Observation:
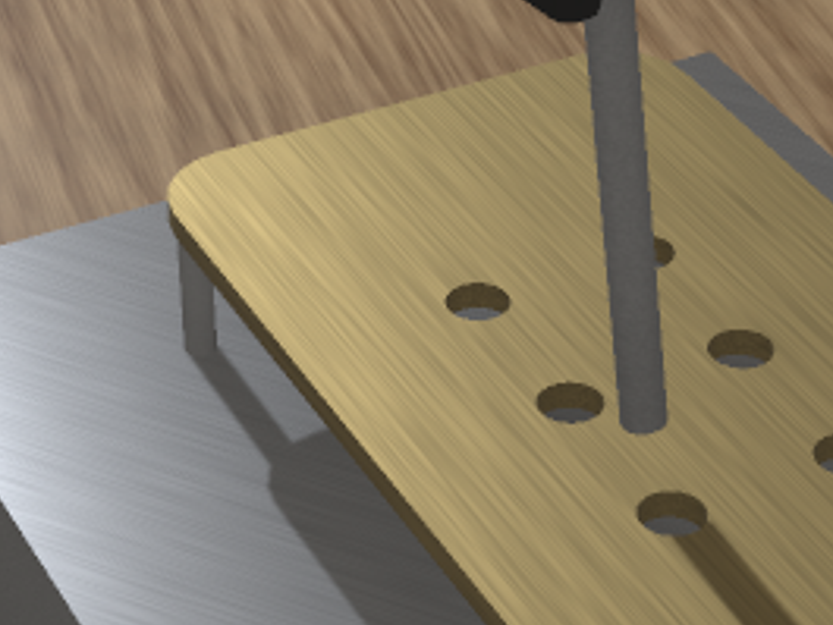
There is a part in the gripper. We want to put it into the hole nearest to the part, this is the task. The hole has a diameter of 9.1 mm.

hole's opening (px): (671, 513)
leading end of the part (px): (643, 420)
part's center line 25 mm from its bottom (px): (629, 254)
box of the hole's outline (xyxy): [636, 491, 707, 536]
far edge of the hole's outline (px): (672, 491)
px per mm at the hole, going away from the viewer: 4.9
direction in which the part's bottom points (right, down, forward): [0.11, 0.81, 0.57]
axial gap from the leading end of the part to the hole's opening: 9 mm
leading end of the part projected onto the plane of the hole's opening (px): (641, 476)
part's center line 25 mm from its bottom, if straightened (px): (650, 256)
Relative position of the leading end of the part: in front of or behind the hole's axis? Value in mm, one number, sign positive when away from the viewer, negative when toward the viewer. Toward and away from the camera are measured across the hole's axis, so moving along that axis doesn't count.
7
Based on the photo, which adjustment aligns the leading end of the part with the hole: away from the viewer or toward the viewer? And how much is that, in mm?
toward, 7 mm
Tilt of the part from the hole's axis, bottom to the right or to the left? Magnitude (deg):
right, 6 degrees
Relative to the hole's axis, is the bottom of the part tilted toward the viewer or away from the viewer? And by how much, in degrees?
toward, 1 degree
